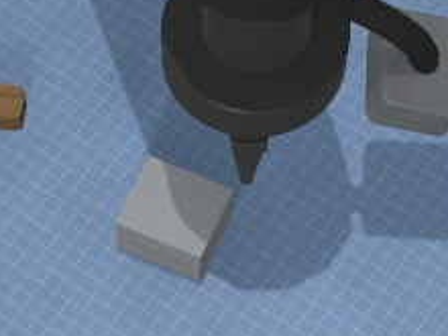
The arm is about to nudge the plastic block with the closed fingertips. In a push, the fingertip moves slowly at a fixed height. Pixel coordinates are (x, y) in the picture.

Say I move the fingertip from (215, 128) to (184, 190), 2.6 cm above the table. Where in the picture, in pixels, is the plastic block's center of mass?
(174, 219)

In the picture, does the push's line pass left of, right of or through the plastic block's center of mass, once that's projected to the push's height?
Through it

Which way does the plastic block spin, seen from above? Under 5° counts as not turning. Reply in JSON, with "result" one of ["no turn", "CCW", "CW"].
{"result": "no turn"}
